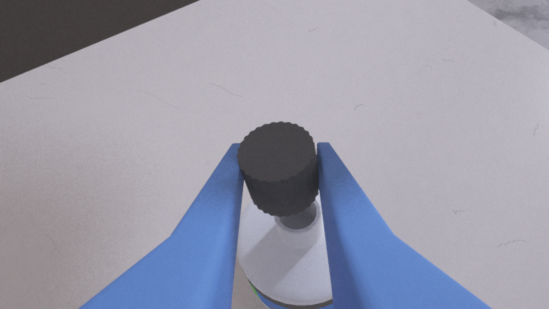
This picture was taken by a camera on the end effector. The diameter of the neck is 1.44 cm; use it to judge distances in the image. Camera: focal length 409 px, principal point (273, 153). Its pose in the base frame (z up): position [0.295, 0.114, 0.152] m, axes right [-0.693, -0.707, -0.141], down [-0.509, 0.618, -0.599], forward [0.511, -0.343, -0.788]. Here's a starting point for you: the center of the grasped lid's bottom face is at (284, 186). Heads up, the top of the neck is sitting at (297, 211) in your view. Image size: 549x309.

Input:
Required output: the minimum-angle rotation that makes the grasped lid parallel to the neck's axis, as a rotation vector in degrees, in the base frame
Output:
[-1, -3, 0]

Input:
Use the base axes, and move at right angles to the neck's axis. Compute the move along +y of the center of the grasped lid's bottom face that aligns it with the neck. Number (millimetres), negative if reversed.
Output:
-0.3

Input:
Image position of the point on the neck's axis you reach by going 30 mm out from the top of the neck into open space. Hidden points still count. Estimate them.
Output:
(285, 152)

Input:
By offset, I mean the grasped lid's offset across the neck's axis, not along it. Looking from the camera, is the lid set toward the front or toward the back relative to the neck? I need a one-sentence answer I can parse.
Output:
It is set toward the back.

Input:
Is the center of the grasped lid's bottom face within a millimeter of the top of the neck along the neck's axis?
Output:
No

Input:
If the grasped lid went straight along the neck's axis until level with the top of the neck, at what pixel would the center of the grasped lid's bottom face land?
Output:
(289, 206)

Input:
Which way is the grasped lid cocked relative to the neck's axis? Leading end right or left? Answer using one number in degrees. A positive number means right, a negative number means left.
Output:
1

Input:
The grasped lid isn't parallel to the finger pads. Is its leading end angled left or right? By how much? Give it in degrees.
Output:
Right, 9 degrees

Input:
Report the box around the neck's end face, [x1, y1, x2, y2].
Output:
[273, 191, 321, 233]

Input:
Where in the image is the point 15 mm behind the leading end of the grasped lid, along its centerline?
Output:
(276, 152)

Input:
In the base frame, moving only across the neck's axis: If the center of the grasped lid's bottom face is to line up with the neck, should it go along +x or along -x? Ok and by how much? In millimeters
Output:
-x, 3.1 mm

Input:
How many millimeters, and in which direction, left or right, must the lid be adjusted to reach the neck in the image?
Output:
2.0 mm, right

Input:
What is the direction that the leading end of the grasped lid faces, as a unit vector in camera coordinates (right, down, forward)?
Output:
[0.17, 0.64, 0.75]

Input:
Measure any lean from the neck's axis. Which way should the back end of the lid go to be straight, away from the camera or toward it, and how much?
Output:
Toward the camera, 3 degrees.

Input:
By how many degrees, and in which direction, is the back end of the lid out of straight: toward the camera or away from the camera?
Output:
3°, away from the camera

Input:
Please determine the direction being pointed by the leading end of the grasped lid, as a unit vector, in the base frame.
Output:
[-0.06, 0.02, -1.00]
